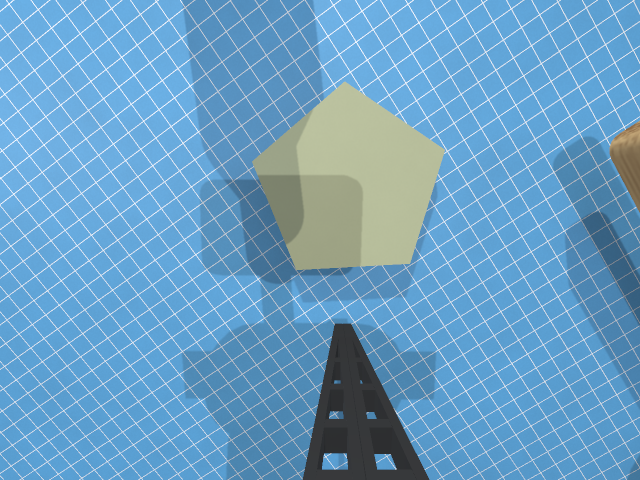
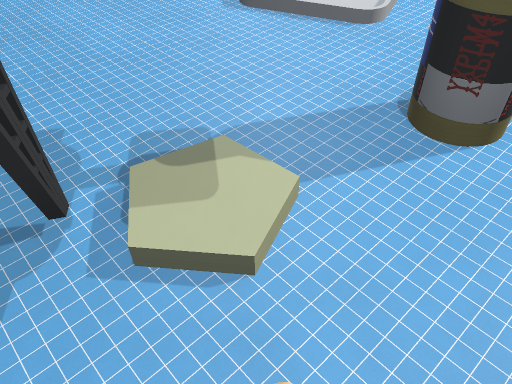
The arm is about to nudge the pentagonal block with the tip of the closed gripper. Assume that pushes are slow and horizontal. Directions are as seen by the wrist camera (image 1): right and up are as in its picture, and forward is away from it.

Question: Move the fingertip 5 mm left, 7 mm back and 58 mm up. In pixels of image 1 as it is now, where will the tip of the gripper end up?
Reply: [333, 208]

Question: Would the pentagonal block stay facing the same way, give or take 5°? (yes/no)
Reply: no
